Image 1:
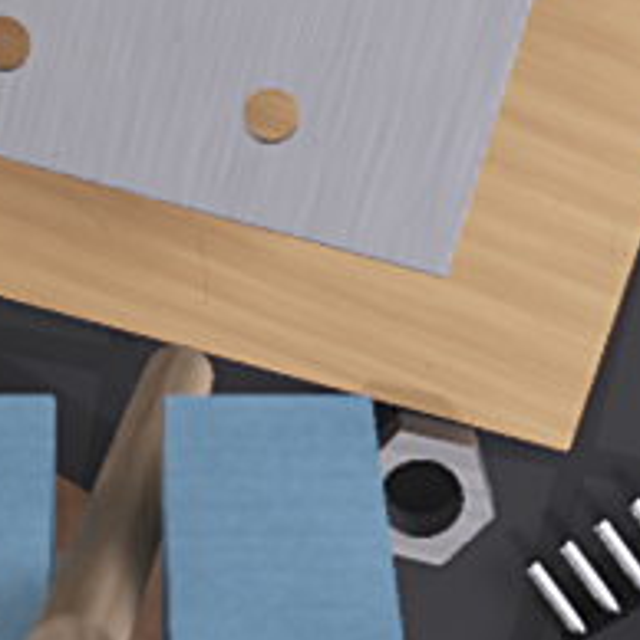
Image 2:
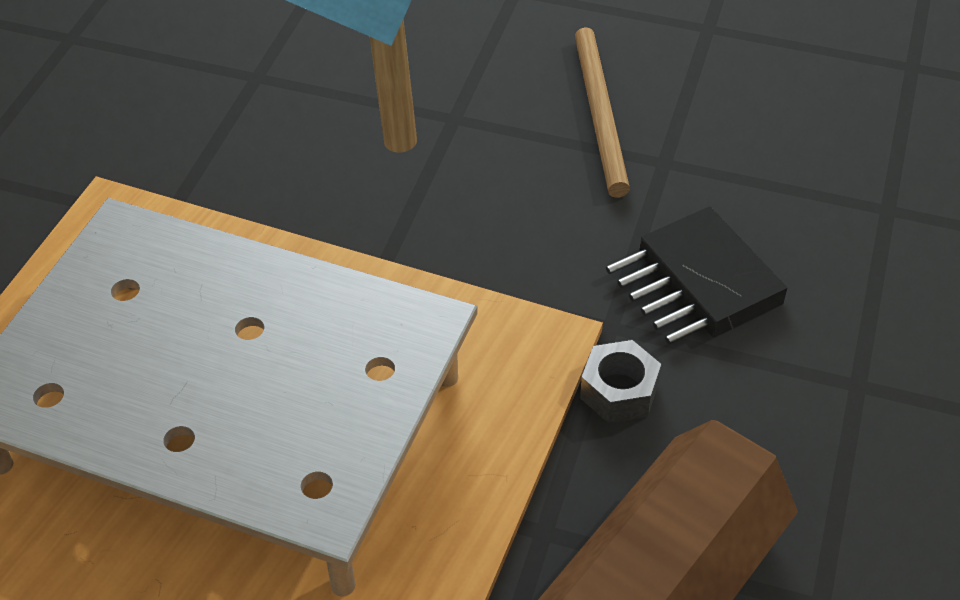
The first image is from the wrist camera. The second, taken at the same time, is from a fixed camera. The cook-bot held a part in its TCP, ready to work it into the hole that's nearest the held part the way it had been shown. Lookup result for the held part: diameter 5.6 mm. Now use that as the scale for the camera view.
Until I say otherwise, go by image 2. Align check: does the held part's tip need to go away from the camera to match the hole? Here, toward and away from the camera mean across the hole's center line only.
yes
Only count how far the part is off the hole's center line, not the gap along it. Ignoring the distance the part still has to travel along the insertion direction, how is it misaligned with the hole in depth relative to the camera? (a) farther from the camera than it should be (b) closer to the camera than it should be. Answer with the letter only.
b
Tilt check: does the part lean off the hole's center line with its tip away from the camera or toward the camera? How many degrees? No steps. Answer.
toward, 0.7 deg
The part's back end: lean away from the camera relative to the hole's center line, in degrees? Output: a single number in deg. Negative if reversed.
0.7
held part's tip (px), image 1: (178, 376)
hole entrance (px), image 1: (270, 116)
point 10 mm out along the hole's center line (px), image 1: (264, 134)
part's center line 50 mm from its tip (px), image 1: (100, 583)
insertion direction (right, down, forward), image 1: [0.13, -0.34, 0.93]
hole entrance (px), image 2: (380, 368)
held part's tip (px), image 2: (400, 141)
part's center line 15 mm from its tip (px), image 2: (392, 72)
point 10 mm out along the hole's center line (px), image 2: (377, 339)
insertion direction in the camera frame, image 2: [0.00, 0.65, 0.76]
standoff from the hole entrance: 69.2 mm
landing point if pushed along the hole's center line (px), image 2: (418, 384)
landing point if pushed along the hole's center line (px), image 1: (241, 191)
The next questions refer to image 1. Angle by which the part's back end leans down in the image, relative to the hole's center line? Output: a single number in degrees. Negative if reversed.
-2.3
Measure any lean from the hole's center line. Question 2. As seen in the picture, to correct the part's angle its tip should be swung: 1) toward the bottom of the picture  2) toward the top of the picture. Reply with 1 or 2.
2
